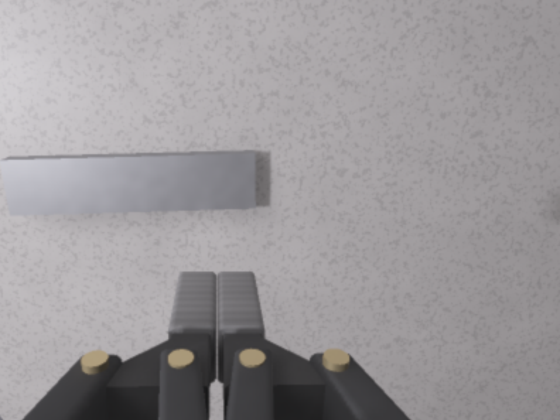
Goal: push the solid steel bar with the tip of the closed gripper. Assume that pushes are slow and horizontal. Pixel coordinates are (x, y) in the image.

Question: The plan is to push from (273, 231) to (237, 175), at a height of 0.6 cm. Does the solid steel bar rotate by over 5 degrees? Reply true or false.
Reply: true
